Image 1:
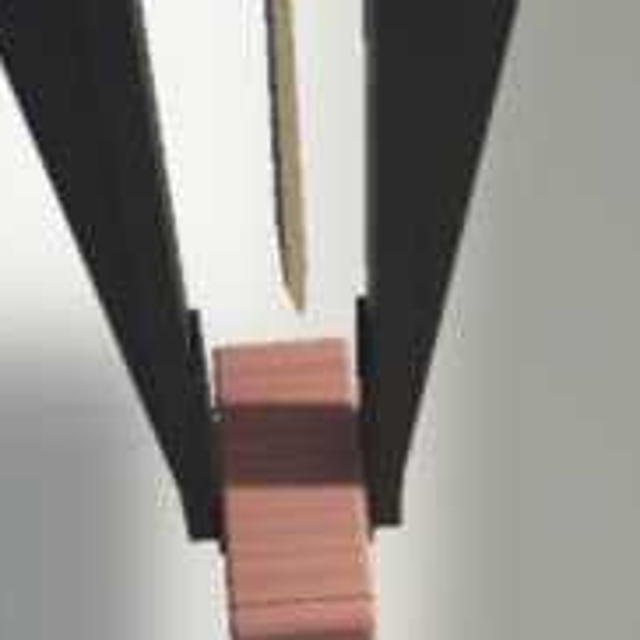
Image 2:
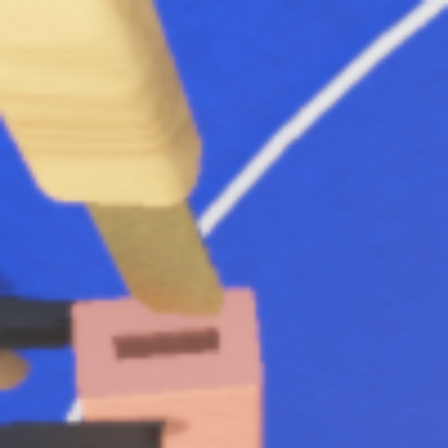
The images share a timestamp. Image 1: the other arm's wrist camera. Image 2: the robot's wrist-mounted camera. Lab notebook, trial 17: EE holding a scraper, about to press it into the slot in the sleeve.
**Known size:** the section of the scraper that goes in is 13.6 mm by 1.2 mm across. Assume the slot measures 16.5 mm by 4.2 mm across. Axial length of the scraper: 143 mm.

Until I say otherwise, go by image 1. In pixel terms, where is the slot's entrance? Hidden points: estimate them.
(285, 404)
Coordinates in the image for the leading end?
(294, 300)
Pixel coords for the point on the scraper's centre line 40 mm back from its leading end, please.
(280, 32)
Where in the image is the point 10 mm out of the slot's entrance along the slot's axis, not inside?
(279, 335)
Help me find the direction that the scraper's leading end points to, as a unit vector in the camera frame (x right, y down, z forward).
[0.05, 0.98, -0.21]
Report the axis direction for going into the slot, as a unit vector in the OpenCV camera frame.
[0.08, 0.94, -0.33]
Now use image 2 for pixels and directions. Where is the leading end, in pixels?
(186, 313)
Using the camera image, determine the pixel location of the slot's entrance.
(166, 343)
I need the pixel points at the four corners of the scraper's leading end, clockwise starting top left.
(155, 309), (217, 313), (217, 317), (154, 313)
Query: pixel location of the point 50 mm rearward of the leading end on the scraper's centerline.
(125, 176)
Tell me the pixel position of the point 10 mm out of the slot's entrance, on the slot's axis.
(163, 319)
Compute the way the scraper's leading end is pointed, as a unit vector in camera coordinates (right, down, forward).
[0.21, 0.40, 0.89]
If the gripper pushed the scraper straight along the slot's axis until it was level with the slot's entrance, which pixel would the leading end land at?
(189, 355)
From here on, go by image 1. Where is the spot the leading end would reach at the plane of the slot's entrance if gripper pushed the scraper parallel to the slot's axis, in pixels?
(303, 416)
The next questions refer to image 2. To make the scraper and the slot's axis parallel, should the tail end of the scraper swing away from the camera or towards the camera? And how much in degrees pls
away, 1°
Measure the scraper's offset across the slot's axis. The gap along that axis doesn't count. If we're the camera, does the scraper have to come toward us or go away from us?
away from us
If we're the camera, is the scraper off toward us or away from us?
toward us
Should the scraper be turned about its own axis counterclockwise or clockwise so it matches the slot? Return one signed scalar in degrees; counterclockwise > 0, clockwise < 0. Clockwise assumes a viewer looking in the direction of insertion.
+12
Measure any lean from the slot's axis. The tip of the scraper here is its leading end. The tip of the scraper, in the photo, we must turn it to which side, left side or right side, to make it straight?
left
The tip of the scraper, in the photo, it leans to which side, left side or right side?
right
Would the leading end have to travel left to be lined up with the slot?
yes
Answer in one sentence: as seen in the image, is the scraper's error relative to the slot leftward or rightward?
Its error is rightward.
